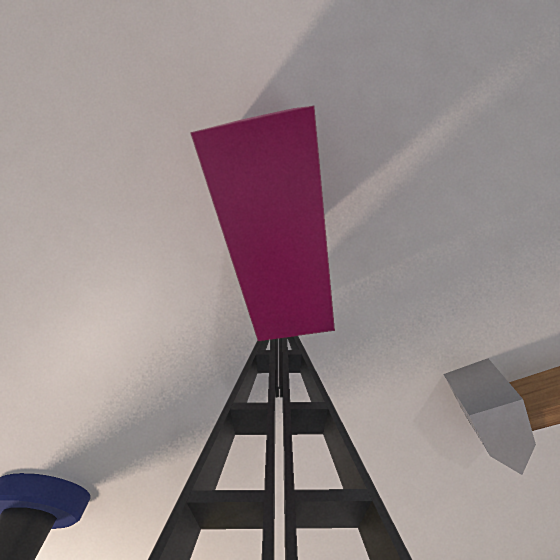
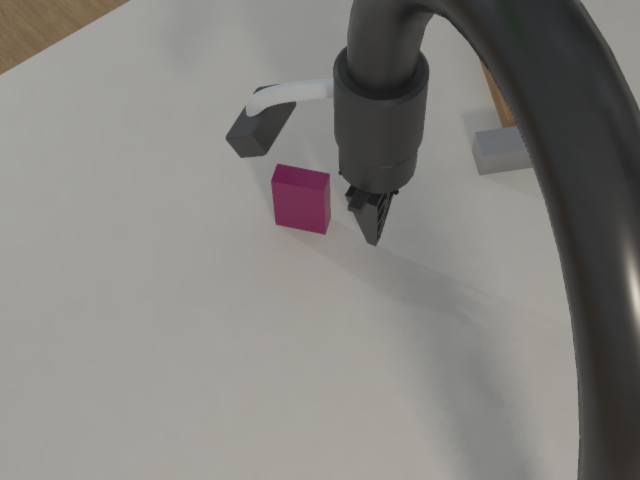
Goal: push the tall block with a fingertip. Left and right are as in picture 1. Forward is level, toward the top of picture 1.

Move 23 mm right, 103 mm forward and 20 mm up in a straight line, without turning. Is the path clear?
No
